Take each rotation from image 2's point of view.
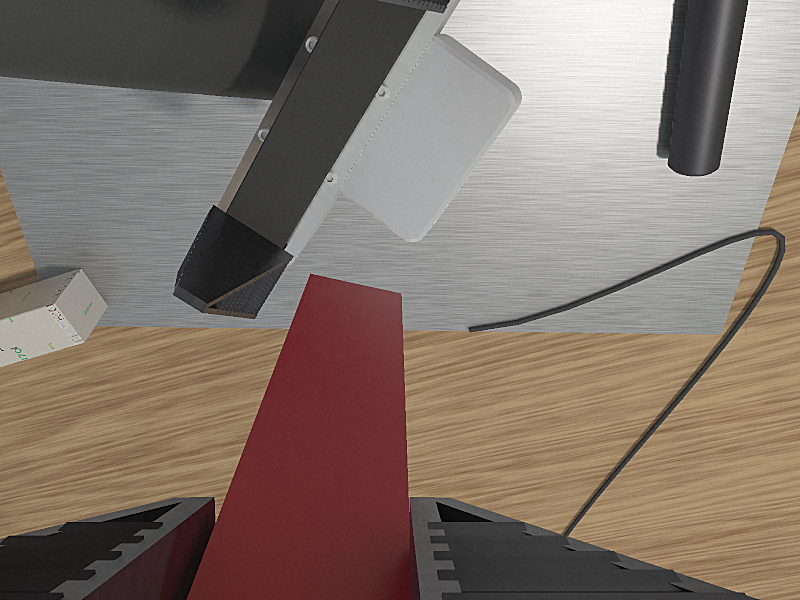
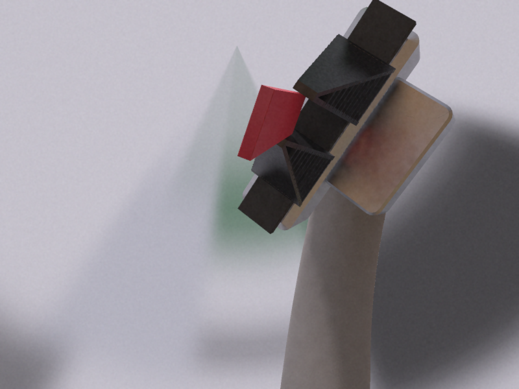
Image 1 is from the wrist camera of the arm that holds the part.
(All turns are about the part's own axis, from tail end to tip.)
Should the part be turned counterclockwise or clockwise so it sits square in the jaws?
clockwise

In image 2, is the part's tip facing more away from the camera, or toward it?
toward

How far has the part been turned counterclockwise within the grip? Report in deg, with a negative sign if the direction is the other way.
13
